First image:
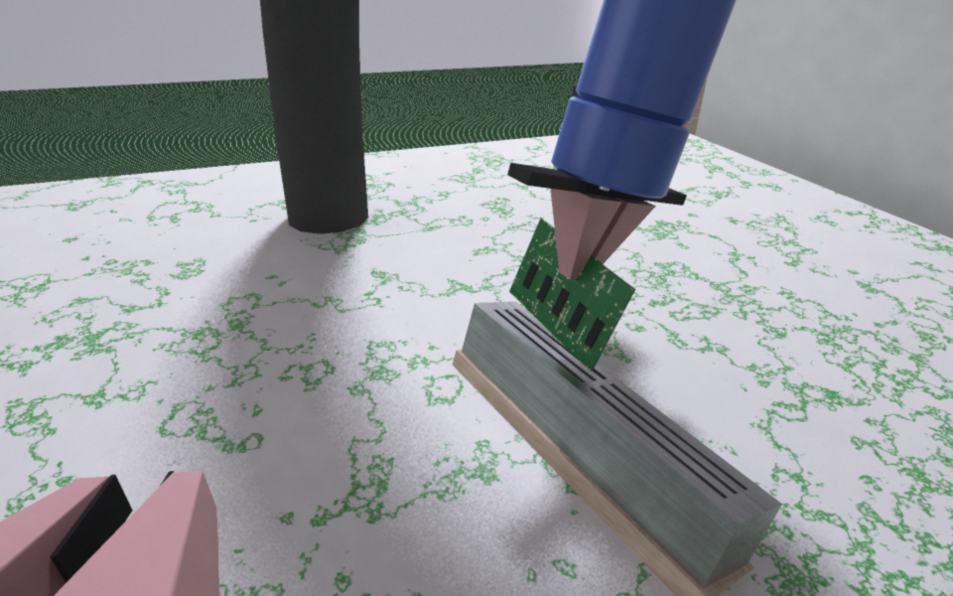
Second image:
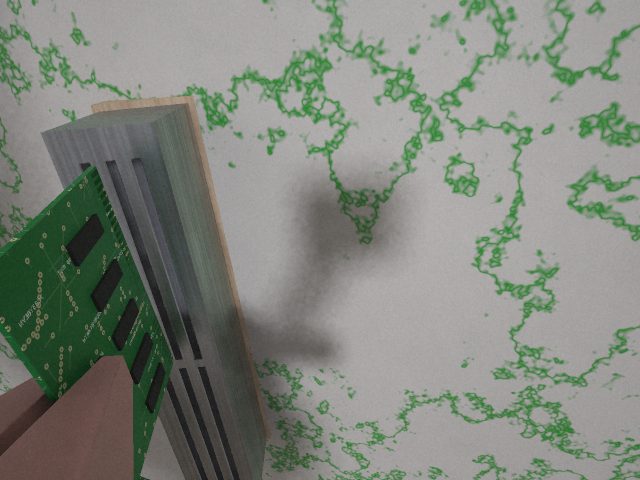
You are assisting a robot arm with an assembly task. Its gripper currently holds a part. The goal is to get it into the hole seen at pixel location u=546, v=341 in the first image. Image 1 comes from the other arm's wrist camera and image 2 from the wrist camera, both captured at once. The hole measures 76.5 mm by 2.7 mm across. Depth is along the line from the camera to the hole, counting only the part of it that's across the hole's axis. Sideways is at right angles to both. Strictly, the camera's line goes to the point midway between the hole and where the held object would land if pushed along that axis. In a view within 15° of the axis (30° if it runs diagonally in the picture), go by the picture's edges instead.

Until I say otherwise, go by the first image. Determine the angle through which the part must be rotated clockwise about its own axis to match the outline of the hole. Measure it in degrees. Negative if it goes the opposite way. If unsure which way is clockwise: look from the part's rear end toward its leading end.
-1
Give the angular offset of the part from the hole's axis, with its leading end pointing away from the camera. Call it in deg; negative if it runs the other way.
1
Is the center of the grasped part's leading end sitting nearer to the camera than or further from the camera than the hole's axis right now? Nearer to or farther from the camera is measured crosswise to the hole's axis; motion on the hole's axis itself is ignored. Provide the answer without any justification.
Further
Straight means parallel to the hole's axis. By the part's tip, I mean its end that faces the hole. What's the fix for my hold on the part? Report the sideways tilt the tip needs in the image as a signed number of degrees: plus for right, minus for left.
6°
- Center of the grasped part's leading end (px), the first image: (547, 328)
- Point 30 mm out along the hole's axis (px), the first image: (562, 291)
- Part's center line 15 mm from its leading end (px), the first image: (558, 304)
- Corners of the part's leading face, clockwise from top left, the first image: (510, 293), (512, 293), (590, 369), (588, 369)
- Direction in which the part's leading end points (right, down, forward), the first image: [-0.34, 0.85, 0.41]
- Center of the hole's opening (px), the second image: (149, 274)
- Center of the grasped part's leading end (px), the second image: (139, 279)
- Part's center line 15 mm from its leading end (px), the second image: (122, 313)
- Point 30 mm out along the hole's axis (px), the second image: (106, 337)
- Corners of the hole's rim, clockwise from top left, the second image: (105, 164), (115, 163), (182, 358), (174, 359)
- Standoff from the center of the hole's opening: 6.8 mm
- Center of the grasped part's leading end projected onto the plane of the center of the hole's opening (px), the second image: (147, 267)
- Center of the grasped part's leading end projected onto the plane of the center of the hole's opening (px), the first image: (543, 339)
